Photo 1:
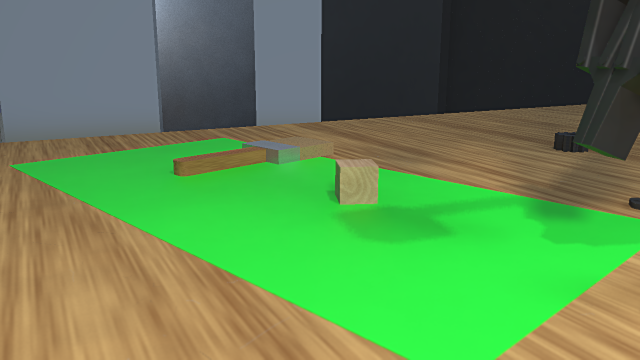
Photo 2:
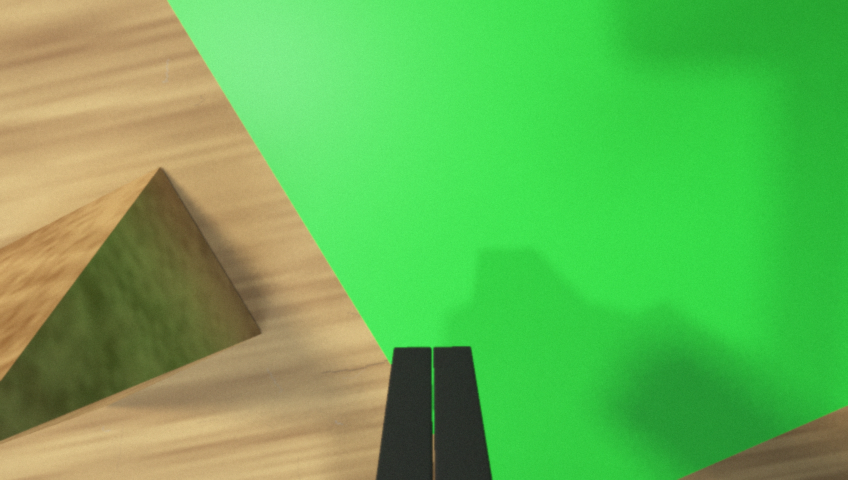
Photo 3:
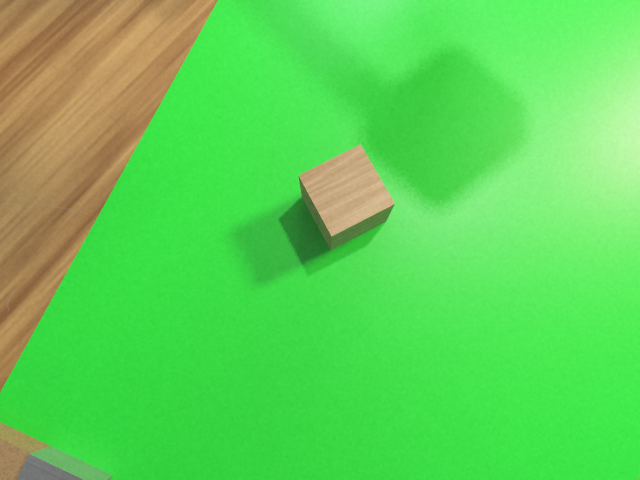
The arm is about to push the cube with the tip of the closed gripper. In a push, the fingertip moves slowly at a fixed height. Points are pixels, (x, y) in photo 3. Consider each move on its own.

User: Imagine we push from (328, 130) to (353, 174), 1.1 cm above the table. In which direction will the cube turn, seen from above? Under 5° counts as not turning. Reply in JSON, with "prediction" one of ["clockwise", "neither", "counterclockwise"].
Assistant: {"prediction": "clockwise"}

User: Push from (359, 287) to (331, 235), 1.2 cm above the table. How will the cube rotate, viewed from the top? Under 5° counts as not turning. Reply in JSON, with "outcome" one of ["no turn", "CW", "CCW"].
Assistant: {"outcome": "CW"}

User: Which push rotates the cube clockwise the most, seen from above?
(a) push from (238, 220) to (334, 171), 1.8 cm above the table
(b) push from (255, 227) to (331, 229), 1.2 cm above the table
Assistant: (a)

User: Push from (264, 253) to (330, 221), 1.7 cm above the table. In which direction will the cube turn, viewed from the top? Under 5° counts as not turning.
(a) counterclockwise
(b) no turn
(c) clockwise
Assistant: a

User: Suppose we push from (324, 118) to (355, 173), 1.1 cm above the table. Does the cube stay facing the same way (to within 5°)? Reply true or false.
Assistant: false

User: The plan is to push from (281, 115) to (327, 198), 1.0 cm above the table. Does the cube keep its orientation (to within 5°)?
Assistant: No

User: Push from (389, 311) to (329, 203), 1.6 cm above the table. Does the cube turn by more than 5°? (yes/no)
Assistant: yes
